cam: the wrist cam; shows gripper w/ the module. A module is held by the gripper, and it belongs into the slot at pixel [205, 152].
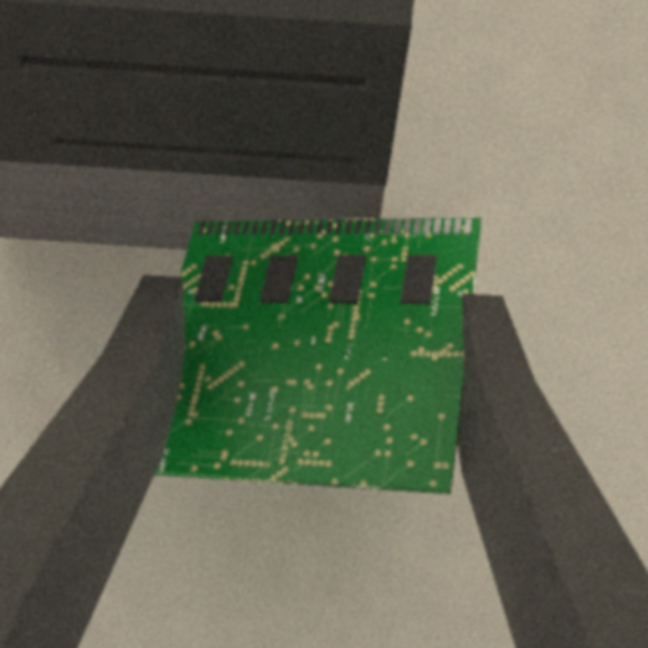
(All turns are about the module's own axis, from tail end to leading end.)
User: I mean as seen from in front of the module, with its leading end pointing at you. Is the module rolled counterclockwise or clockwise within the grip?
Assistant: Clockwise
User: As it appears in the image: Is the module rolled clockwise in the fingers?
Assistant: No
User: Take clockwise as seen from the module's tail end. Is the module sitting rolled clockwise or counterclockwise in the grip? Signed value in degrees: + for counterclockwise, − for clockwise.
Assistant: 15
